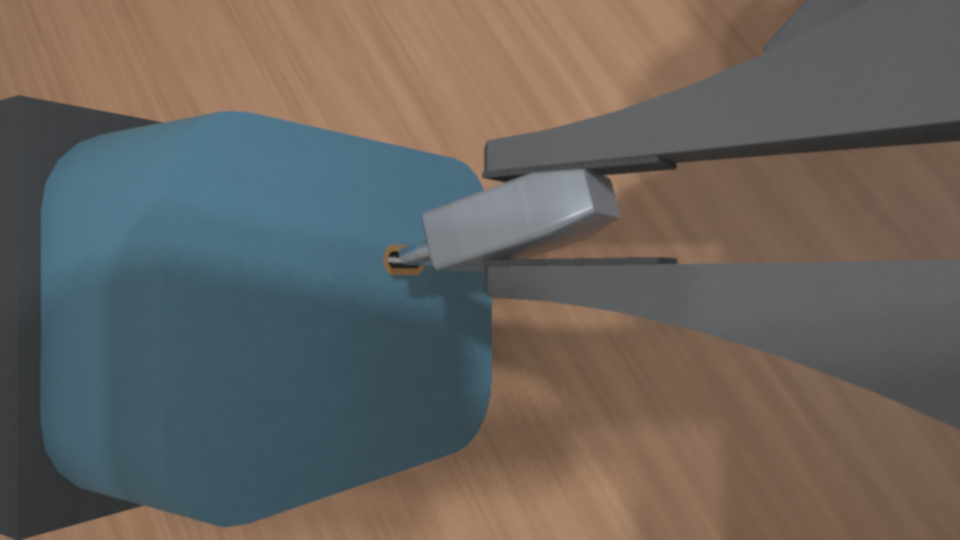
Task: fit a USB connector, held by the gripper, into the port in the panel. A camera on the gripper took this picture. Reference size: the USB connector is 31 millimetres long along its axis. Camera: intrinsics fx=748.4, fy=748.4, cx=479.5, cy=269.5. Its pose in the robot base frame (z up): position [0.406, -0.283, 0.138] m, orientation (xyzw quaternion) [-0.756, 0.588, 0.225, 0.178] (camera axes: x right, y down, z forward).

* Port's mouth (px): (404, 260)
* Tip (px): (414, 257)
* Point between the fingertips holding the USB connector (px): (495, 220)
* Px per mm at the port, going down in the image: 6.1
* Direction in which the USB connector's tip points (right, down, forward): [-0.84, 0.26, 0.47]
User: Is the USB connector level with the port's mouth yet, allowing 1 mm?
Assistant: No
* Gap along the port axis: 8.2 mm
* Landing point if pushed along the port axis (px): (372, 258)
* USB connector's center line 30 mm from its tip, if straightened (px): (599, 253)
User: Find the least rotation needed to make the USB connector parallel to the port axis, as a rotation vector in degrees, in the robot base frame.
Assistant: [-4, -1, -15]
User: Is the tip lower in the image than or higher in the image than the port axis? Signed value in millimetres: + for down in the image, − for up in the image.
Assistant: -0.4
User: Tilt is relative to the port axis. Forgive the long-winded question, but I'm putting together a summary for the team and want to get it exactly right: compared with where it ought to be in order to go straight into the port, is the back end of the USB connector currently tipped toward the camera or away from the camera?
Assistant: Away
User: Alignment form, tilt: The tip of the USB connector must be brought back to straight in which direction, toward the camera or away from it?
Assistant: The tip must be brought back 5° away from the camera.
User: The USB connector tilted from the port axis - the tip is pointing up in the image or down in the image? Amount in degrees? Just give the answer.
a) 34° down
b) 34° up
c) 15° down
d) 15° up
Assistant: c
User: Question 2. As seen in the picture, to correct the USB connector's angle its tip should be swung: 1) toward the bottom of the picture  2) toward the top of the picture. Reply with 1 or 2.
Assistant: 2
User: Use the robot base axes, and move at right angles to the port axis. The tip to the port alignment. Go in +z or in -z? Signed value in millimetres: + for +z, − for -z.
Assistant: -7.9
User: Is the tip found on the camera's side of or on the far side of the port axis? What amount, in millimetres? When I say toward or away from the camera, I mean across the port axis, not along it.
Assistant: Camera's side, 7.9 mm
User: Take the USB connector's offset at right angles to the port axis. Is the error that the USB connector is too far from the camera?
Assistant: No
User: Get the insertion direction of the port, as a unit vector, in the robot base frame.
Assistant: [-0.25, 0.97, 0.00]
